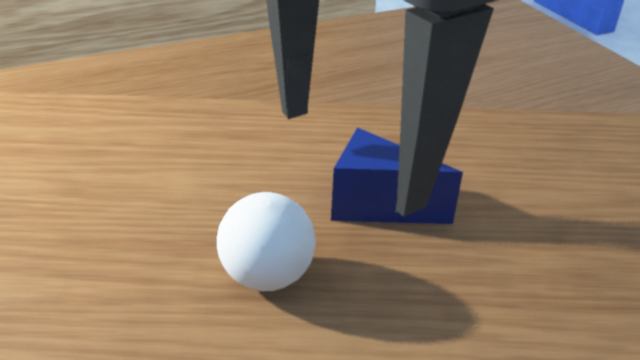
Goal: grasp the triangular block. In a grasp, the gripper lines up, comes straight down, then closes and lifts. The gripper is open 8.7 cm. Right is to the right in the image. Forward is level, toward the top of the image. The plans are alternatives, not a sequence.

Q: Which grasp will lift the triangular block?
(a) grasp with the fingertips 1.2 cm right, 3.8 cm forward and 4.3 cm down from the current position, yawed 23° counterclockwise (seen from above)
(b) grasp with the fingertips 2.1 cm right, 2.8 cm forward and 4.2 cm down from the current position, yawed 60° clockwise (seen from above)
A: (b)

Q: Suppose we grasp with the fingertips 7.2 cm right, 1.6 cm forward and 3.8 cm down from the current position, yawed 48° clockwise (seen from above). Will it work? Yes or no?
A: No

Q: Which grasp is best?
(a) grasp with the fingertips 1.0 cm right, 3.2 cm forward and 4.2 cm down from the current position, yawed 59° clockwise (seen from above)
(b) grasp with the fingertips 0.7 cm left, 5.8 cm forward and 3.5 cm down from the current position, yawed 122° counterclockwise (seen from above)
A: (a)

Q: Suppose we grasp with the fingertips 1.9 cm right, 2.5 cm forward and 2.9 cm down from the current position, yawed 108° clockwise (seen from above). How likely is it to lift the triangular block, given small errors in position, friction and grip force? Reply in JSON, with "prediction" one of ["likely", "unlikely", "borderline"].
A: {"prediction": "likely"}

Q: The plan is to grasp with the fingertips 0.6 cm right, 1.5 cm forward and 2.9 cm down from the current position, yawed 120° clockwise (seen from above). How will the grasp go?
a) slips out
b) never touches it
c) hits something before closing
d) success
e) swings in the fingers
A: c

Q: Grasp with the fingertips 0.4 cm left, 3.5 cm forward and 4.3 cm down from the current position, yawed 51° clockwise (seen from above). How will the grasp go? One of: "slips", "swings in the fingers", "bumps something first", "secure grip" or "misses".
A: bumps something first
